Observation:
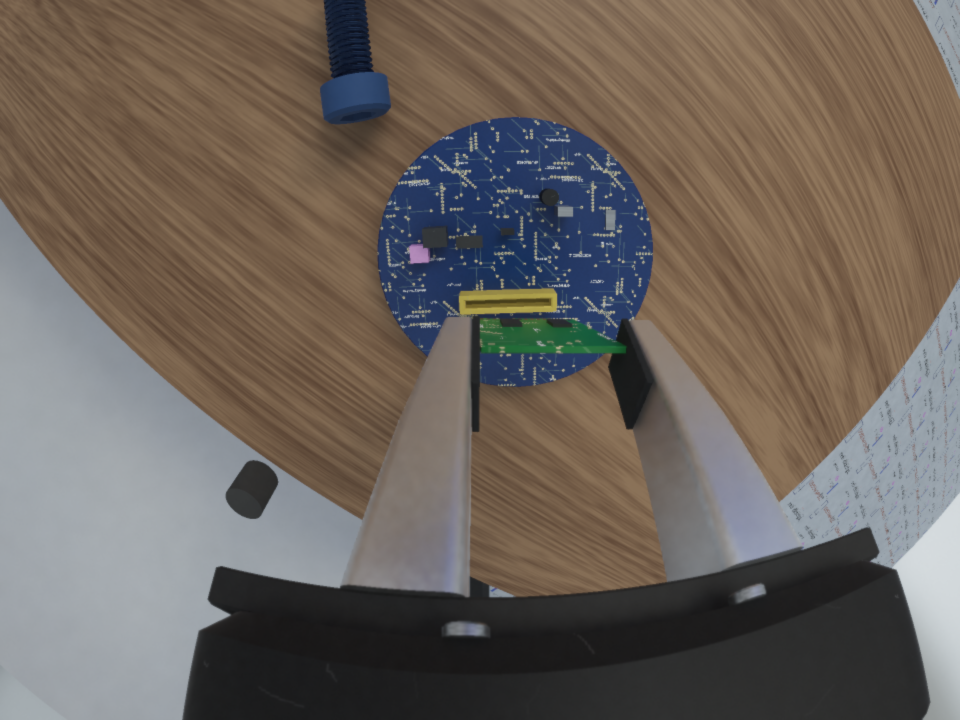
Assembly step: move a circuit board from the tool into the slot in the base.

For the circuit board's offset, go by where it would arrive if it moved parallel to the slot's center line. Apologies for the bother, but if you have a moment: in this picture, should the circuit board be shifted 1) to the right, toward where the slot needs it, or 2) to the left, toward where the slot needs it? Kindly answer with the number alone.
2
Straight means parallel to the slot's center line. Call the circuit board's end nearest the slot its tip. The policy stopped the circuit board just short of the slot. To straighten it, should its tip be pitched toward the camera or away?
Its tip should be pitched toward the camera.
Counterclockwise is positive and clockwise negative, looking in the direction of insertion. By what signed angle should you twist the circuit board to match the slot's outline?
+2°
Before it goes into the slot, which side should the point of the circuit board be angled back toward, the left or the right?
It should be angled back toward the right.
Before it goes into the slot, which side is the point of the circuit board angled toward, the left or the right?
It's angled toward the left.
